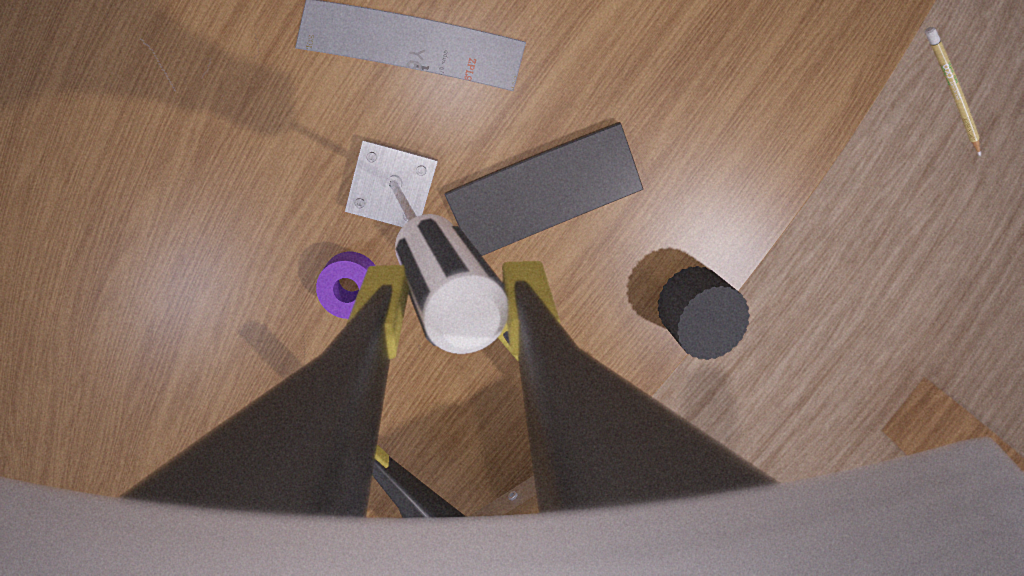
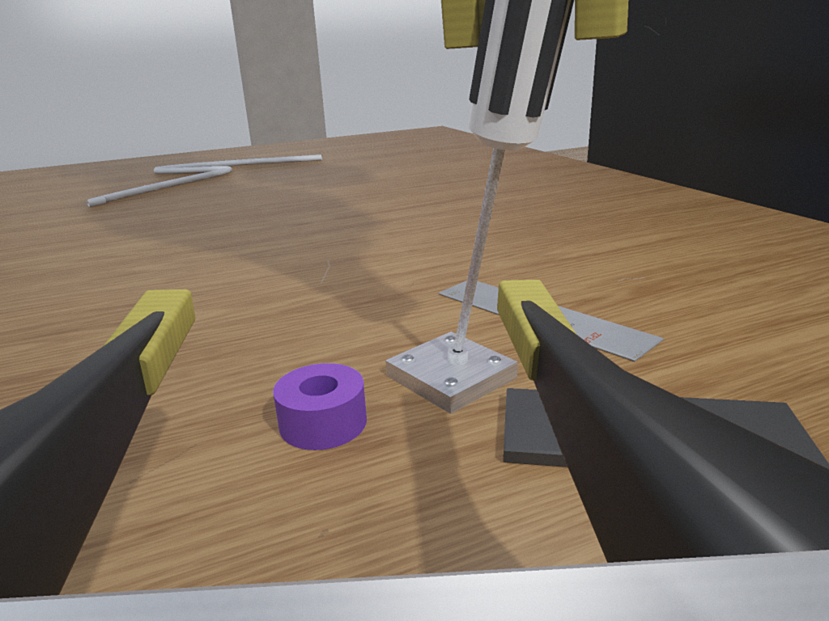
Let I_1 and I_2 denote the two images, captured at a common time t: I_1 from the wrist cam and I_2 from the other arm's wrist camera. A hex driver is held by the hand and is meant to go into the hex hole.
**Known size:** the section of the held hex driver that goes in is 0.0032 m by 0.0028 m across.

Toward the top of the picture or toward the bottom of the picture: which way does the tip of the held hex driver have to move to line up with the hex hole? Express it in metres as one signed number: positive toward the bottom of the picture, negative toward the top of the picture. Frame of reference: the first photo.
0.0002

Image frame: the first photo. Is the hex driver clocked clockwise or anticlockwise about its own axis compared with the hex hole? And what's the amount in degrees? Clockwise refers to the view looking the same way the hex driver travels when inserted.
Can't tell exactly from this view: probably between 15° anticlockwise and 45° anticlockwise. A closer look or another angle would help.

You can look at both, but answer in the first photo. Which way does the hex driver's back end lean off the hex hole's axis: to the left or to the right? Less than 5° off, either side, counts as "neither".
right

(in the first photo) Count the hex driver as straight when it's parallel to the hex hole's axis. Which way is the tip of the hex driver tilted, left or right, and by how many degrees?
Left, 13 degrees

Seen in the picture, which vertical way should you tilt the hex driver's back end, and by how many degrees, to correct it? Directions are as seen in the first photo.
Up, 4°

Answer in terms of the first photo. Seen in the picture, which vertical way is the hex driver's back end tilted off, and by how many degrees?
Down, 4°

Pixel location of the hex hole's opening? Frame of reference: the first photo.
[393, 184]

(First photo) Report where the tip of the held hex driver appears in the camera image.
[393, 184]

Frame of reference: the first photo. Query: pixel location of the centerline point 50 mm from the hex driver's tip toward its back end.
[413, 219]

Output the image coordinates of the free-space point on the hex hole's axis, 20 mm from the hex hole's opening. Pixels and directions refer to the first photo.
[388, 193]

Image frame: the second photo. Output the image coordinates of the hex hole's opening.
[457, 350]

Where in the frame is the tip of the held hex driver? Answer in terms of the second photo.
[458, 348]

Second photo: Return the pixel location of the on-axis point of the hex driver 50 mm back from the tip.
[485, 216]

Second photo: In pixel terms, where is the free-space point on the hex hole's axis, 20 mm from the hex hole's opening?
[457, 296]

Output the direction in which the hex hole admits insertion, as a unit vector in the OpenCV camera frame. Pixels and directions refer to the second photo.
[0.04, 0.91, 0.41]

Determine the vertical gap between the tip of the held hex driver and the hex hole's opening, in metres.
0.0005 m

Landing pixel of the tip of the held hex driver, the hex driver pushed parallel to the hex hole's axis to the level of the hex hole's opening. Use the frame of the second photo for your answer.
[458, 350]

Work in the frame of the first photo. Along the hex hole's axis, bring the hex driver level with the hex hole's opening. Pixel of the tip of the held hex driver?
[393, 183]
